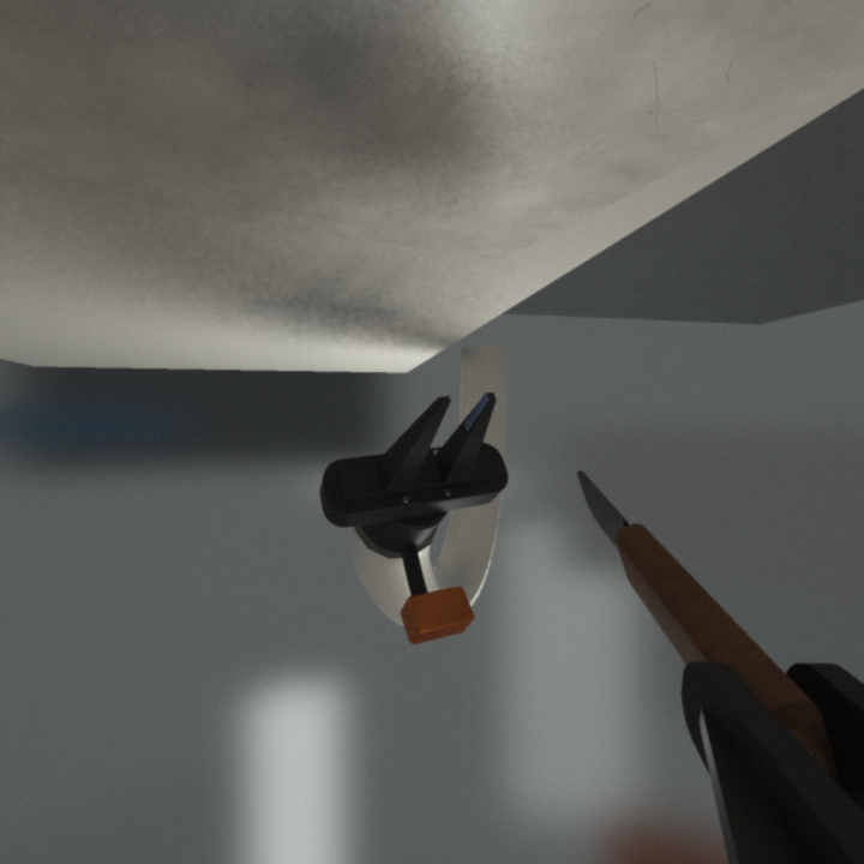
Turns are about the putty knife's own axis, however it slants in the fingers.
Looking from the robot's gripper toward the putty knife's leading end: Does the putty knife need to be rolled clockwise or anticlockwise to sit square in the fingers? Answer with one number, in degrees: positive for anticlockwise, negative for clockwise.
-20
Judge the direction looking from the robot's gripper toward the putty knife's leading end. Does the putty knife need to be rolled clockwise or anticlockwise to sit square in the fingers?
clockwise
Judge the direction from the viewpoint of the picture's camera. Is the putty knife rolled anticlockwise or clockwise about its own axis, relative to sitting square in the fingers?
anticlockwise
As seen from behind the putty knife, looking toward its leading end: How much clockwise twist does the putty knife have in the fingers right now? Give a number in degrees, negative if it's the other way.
-20
